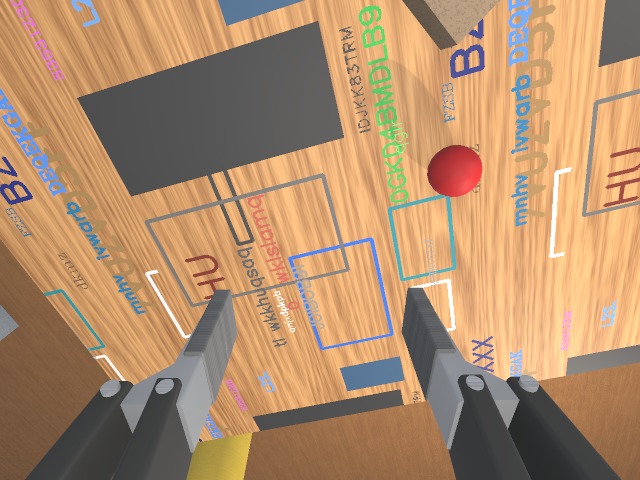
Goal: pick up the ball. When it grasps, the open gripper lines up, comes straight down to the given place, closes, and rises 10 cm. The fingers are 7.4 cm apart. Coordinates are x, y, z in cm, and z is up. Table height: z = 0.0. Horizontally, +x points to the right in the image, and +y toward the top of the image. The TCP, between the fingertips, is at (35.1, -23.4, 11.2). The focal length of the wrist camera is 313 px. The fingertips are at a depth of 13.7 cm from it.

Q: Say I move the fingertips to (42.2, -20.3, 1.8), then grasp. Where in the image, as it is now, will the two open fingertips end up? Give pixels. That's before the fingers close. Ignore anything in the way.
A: (370, 184) and (482, 183)

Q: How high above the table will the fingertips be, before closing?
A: 1.8 cm

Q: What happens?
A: It's held firmly, and lifts cleanly.
